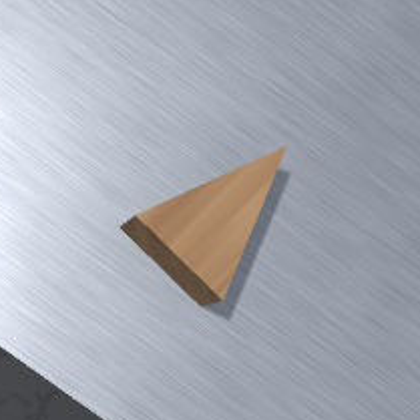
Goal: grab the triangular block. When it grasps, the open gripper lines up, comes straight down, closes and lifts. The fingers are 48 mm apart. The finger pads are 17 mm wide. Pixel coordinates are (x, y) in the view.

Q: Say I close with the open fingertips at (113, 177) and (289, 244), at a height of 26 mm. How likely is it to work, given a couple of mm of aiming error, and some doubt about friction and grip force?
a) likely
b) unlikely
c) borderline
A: b
